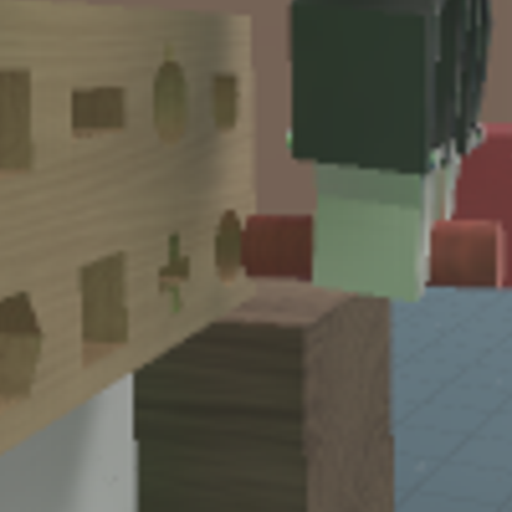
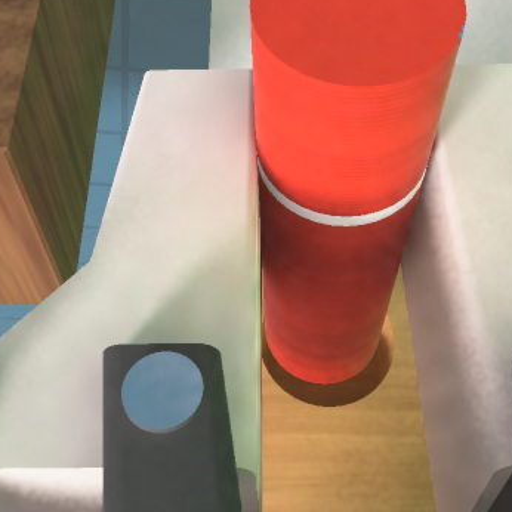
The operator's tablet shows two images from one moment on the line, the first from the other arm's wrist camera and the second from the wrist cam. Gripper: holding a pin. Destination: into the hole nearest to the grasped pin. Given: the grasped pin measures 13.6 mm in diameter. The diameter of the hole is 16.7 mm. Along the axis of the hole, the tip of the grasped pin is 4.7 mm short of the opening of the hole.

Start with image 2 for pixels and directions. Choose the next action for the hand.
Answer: It's lined up and straight, so guide it straight in.
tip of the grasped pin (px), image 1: (250, 246)
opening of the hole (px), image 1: (229, 247)
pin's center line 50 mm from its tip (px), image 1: (485, 255)
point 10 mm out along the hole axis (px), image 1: (272, 249)
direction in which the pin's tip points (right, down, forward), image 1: [-0.94, 0.01, 0.33]
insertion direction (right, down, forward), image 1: [-0.94, 0.01, 0.33]
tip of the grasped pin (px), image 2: (322, 327)
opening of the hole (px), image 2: (326, 339)
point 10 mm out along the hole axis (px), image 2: (330, 306)
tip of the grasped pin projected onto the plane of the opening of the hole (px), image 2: (320, 342)
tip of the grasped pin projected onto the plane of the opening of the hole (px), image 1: (230, 245)
